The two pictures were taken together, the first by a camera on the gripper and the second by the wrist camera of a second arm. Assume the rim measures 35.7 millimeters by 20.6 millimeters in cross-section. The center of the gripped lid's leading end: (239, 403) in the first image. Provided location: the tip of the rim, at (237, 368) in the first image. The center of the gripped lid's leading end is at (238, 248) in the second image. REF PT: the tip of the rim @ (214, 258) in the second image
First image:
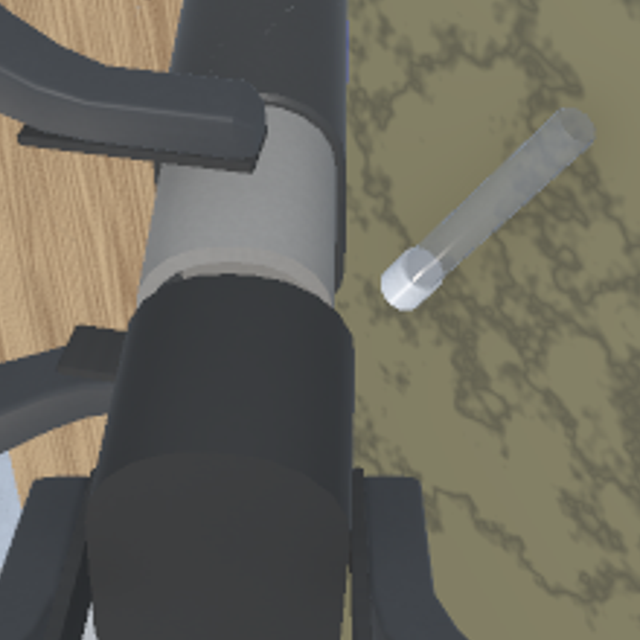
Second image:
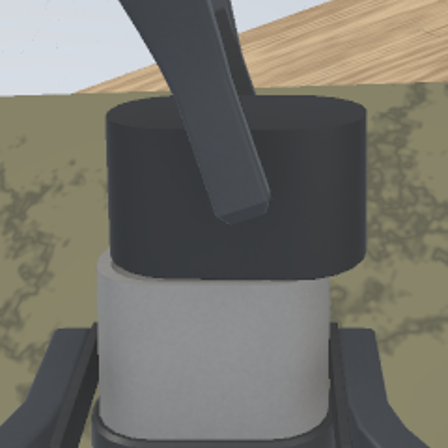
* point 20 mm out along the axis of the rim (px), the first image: (222, 532)
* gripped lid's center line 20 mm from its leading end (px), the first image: (219, 570)
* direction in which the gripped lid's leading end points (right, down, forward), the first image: [0.05, -0.55, 0.83]
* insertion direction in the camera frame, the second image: [0.00, 0.99, 0.10]
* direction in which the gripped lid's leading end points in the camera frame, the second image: [0.01, 0.99, 0.12]
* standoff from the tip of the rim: 1.6 mm
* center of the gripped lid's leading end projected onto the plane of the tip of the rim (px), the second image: (239, 257)
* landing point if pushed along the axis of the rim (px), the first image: (240, 392)
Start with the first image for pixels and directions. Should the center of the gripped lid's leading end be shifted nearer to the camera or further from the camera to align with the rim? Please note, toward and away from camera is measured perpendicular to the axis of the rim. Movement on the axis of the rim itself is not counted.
nearer
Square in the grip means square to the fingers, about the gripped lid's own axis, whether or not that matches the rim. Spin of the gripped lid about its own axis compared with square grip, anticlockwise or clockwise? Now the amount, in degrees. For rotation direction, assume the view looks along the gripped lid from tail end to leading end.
clockwise, 3°
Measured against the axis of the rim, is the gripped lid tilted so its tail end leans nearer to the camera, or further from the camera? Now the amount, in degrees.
0°
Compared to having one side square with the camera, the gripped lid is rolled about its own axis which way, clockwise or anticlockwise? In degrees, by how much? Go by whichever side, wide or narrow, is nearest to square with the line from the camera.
anticlockwise, 4°
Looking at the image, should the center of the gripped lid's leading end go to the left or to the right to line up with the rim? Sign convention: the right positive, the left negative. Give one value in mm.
-0.5
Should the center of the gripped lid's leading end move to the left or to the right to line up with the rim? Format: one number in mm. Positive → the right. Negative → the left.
-0.5
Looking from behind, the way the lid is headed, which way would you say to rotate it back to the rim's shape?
Counterclockwise.
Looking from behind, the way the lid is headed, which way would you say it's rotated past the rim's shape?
Clockwise.
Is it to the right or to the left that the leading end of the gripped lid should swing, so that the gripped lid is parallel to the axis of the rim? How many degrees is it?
left, 1°
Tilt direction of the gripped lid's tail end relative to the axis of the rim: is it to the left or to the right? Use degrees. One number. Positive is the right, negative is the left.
-1
